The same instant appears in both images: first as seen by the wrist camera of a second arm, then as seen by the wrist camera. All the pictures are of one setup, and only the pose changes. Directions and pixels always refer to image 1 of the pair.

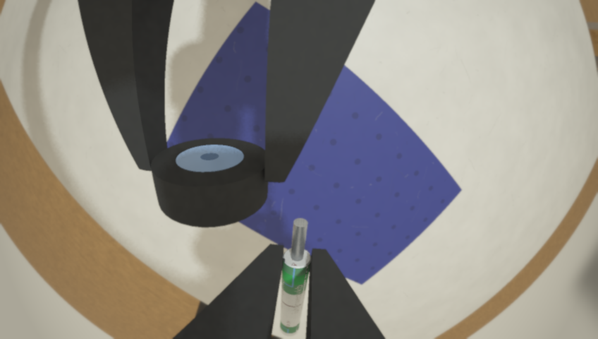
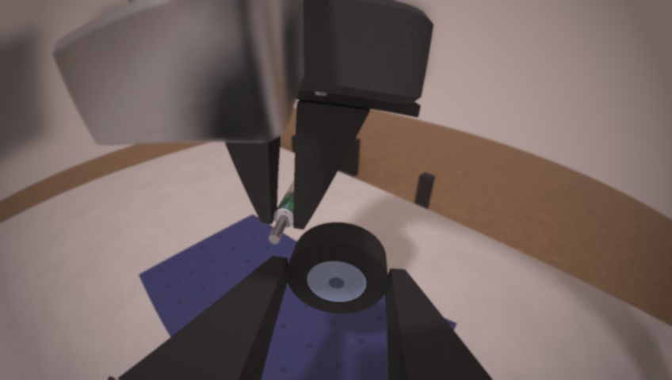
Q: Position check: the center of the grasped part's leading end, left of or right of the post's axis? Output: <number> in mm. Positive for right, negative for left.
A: -34
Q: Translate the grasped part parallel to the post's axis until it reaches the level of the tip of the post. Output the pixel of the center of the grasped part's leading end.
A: (216, 217)

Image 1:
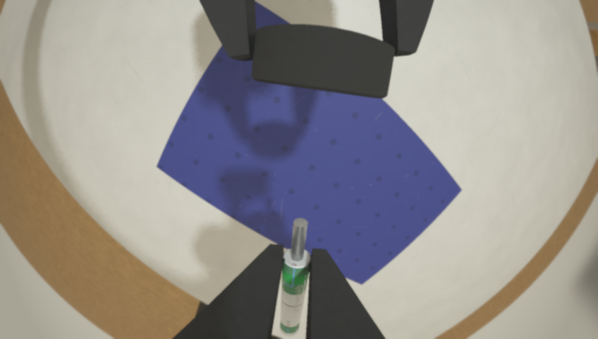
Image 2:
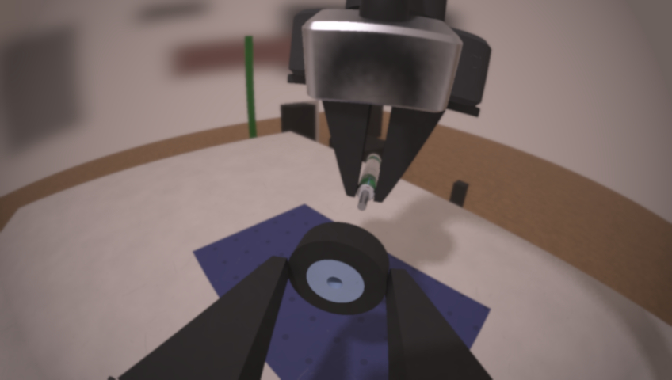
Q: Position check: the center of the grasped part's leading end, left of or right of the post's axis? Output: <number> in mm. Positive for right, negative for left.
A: 2
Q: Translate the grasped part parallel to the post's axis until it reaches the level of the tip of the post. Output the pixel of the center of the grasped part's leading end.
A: (305, 221)

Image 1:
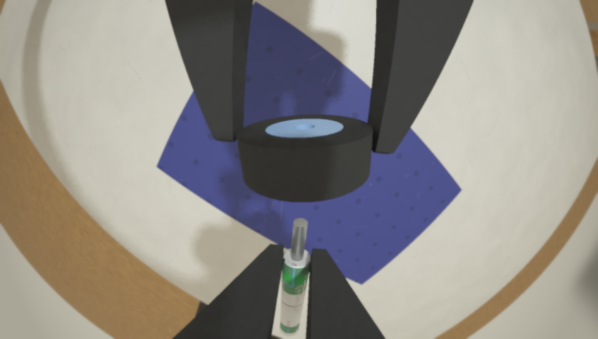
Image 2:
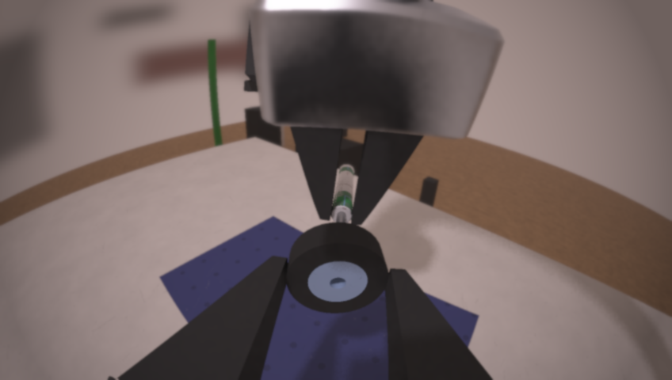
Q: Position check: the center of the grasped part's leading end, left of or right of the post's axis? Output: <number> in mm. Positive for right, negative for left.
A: 0
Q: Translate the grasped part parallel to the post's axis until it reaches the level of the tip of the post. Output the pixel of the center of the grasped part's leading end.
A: (300, 225)

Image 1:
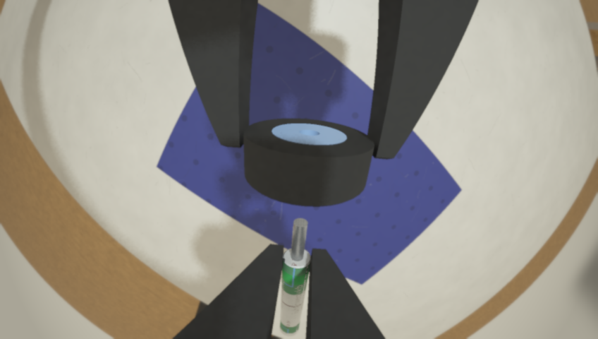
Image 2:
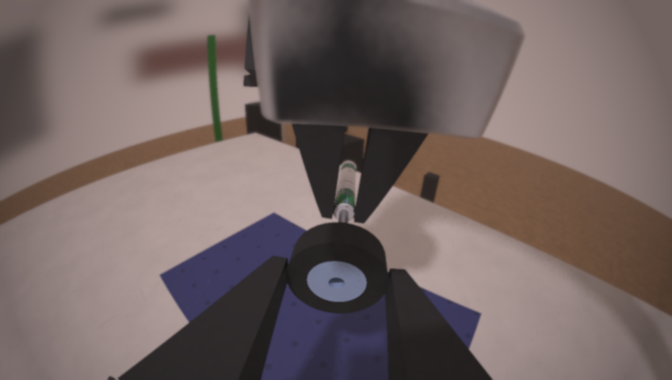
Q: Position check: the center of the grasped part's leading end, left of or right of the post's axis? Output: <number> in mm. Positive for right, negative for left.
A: 0
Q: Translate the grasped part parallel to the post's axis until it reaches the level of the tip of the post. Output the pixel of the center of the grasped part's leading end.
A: (300, 222)

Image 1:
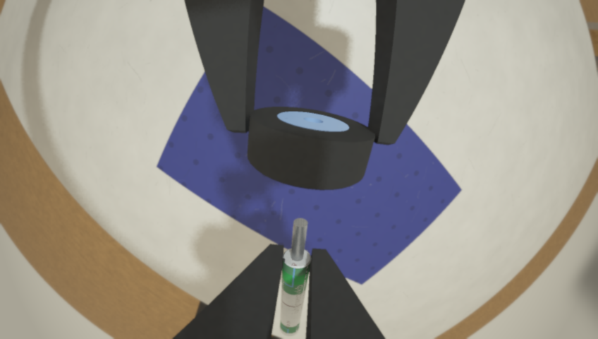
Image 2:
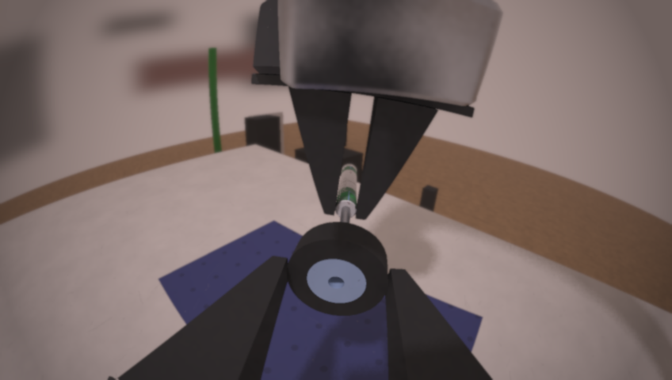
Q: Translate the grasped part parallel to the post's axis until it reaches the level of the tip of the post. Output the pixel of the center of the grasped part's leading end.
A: (301, 216)

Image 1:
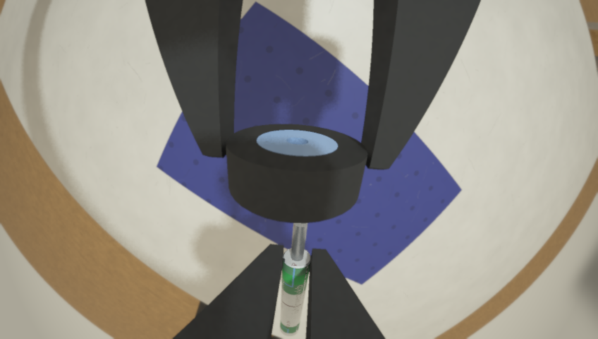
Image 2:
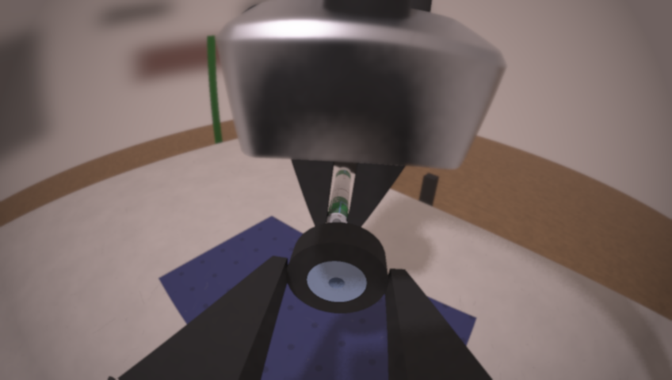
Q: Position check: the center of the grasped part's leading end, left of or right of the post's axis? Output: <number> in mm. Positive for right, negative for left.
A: -4
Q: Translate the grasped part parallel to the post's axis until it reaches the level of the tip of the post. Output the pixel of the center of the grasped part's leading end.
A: (290, 231)
